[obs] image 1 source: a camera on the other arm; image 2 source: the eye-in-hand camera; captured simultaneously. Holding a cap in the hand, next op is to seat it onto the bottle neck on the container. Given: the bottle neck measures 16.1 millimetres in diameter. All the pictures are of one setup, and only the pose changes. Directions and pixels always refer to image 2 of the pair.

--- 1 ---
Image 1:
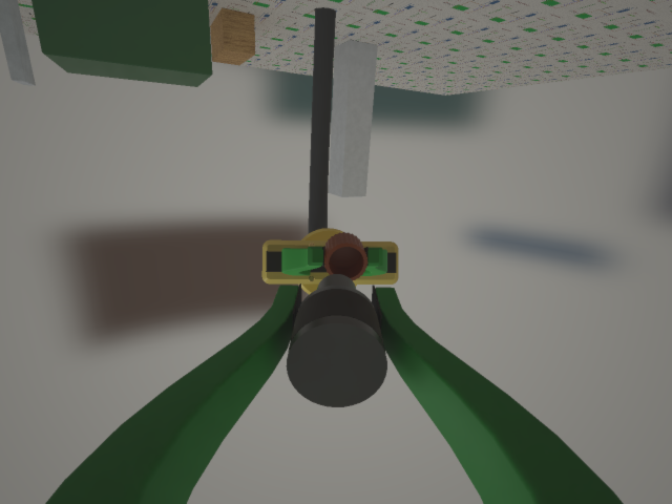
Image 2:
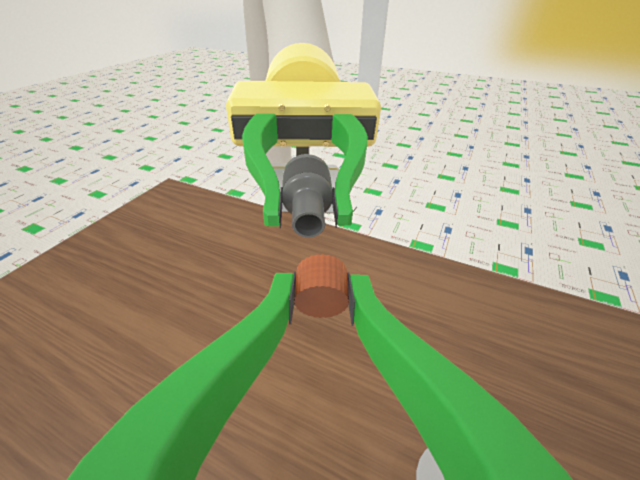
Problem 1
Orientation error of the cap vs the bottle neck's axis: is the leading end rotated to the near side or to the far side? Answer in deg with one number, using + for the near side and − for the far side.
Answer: +3

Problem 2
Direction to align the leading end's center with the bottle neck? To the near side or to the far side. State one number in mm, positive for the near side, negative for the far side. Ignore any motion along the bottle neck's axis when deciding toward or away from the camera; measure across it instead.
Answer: +2

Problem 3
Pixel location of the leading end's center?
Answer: (321, 271)

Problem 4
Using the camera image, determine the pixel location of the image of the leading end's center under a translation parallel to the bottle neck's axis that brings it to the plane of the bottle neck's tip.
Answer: (318, 227)

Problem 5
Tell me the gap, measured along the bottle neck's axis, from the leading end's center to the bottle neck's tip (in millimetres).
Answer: 29

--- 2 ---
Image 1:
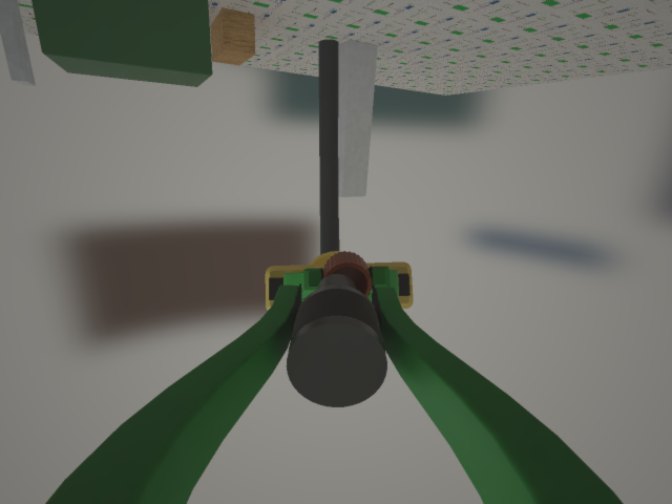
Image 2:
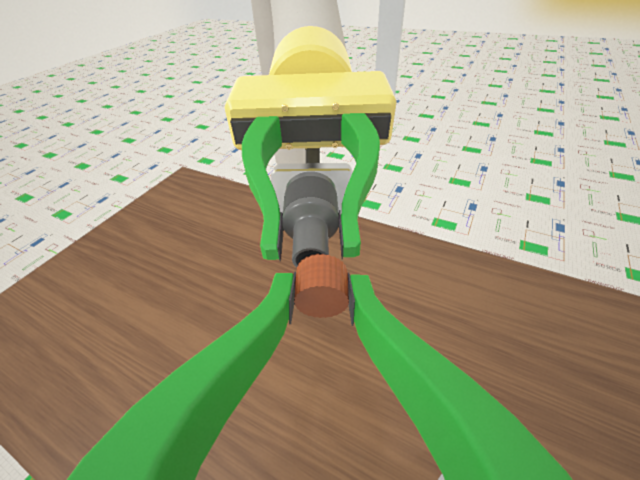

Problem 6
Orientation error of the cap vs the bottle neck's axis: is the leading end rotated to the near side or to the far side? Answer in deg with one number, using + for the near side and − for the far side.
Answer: -1

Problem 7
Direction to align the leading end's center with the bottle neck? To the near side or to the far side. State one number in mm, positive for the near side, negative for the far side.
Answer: 0

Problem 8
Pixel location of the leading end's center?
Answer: (321, 271)

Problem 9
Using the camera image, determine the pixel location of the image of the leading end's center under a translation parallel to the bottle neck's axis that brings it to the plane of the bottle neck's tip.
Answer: (321, 260)

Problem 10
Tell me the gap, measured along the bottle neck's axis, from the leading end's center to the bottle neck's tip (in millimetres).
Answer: 6

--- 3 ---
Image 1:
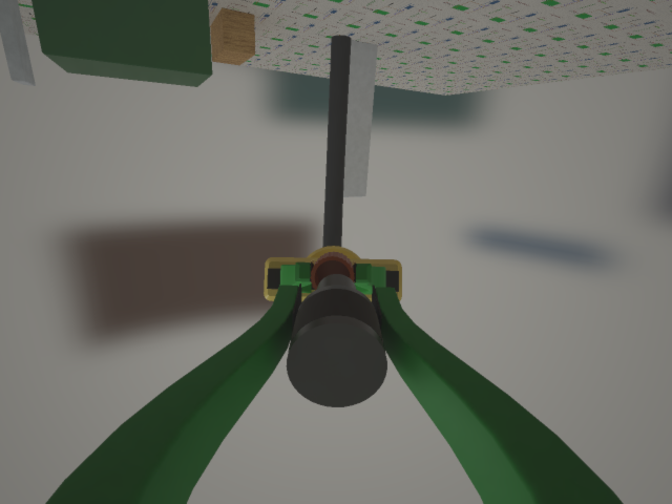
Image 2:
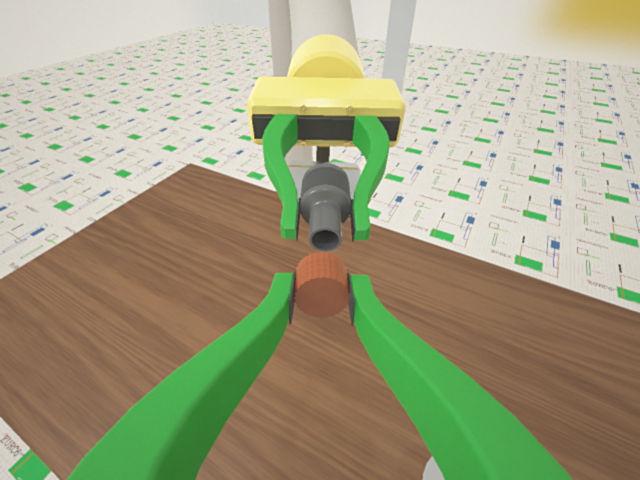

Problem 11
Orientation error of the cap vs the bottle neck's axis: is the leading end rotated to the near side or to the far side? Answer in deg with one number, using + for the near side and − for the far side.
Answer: -11

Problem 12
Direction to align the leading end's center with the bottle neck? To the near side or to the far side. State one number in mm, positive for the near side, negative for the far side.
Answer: -4

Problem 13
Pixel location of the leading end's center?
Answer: (321, 272)

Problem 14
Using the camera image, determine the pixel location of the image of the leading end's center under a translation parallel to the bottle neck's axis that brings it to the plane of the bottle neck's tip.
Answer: (321, 234)

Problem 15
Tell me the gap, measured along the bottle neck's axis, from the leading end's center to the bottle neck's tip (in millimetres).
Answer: 23

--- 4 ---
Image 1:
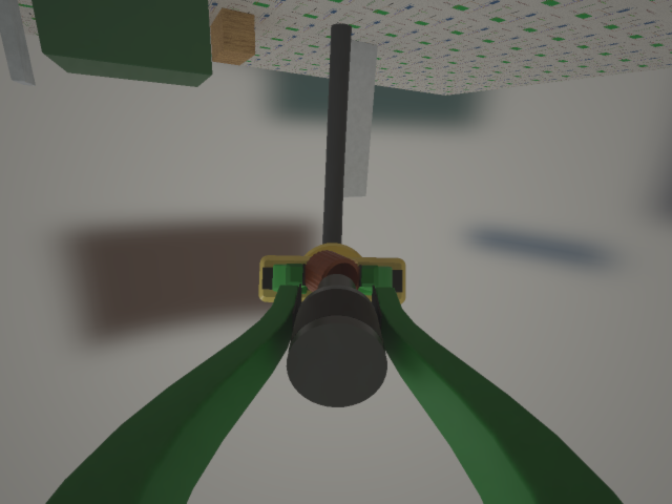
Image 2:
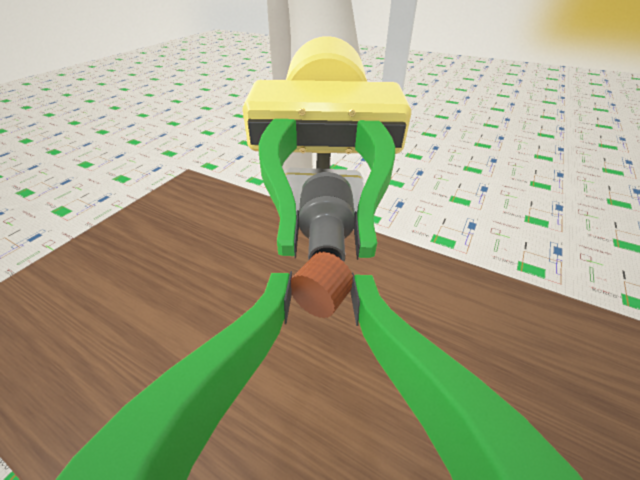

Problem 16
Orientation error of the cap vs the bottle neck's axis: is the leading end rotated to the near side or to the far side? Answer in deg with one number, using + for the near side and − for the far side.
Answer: -6

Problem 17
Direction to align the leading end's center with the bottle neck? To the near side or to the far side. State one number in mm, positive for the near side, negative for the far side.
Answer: +1

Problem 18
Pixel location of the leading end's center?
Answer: (331, 273)

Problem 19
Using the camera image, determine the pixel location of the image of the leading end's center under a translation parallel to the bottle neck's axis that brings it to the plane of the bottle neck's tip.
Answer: (331, 260)

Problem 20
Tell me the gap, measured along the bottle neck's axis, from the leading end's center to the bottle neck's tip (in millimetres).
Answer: 8
